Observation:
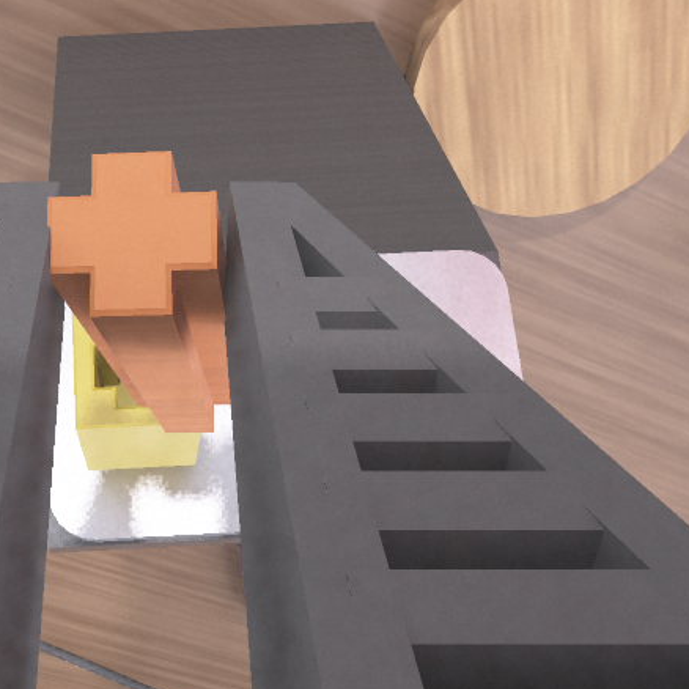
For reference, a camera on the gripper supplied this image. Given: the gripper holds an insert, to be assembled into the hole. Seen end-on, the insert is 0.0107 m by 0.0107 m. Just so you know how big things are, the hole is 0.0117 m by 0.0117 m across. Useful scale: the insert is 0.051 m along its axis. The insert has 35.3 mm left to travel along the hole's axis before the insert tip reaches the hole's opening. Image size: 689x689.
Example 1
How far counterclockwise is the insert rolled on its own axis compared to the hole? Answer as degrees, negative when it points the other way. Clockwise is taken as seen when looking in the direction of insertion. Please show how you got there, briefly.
Across its tip, its midline runs from (139, 383) to (240, 381)
Matched to the hole, that would run from (139, 386) to (240, 378)
So it's rolled about 3° clockwise
So: -3
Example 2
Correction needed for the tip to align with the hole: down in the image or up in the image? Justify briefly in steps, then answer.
Tip at (189, 382), hole at (136, 363)
Gap along the axis ≈ 35.3 mm
Pushed straight in, it lands at (181, 448)
Its miss has a component of 84.6 px down in the image
Scale that way ≈ 7.15 px/mm
Offset = 84.6 / 7.15 = 11.8 mm
So: up
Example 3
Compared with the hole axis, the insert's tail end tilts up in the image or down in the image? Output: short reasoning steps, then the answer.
Tip at (189, 382)
50 mm back along its center line: (132, 236)
If it were straight, that would be at (213, 185)
The difference has a component of 48.4 px down in the image
At about 14.49 px/mm, that's 48.4 / 14.49 = 3.3 mm
Its tail end leans asin(3.3 / 50) = 4° that way, so its tip points up in the image
So: down
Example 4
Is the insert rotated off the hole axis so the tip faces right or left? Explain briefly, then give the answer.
Tip at (189, 382)
50 mm back along its center line: (132, 236)
If it were straight, that would be at (213, 185)
The difference has a component of 81.1 px left
At about 15.73 px/mm, that's 81.1 / 15.73 = 5.2 mm
Its tail end leans asin(5.2 / 50) = 6° that way, so its tip points right
So: right
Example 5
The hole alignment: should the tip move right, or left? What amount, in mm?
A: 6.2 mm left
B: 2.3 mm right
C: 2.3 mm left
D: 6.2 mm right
A
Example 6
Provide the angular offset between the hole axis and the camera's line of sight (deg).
15 degrees
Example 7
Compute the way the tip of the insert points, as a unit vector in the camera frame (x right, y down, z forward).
[0.11, 0.27, 0.96]
